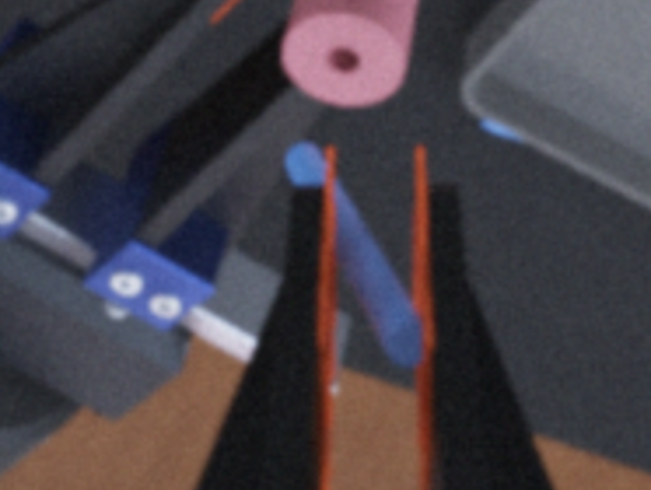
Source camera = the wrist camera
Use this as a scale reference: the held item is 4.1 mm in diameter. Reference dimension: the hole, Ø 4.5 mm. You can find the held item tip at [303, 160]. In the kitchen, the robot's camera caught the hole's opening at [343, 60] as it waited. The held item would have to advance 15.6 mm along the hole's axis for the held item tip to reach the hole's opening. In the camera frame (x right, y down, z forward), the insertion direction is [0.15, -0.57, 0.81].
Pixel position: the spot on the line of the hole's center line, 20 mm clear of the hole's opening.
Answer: [317, 178]
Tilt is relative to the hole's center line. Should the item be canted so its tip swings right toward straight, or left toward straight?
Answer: Right
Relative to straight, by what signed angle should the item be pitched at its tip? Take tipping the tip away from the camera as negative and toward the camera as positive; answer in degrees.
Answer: +29.9°
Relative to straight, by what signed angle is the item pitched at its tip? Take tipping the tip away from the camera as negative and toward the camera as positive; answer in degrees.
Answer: -29.9°
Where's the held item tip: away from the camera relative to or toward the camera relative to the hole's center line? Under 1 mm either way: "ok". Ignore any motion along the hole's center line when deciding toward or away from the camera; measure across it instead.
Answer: away
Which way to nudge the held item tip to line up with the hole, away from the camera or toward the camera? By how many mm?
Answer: toward, 2.4 mm
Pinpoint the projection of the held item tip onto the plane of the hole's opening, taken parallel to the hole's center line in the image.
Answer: [324, 69]
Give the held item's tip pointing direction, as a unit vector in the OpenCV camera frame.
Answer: [-0.23, -0.16, 0.96]
